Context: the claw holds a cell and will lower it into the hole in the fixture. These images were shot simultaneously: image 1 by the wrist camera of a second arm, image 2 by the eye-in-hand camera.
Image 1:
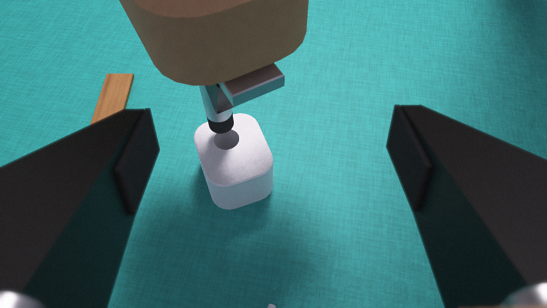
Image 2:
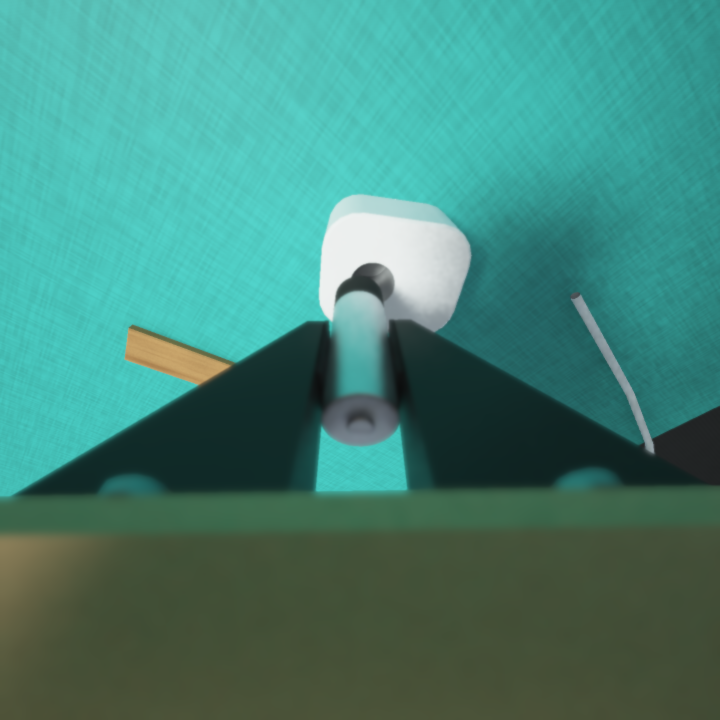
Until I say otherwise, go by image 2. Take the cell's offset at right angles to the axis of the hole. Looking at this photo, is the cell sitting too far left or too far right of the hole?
It's sitting too far left.
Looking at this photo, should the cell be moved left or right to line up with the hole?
It should be moved right.
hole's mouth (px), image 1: [226, 139]
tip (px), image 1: [221, 123]
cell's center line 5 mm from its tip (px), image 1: [220, 118]
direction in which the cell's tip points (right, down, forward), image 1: [0.01, 0.55, 0.83]
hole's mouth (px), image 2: [372, 284]
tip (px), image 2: [358, 297]
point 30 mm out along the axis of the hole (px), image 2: [376, 333]
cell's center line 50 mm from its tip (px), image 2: [360, 423]
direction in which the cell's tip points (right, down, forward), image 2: [-0.01, -0.61, 0.79]
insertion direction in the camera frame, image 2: [-0.01, -0.60, 0.80]
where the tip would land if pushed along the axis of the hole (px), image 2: [358, 285]
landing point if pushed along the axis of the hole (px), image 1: [223, 133]
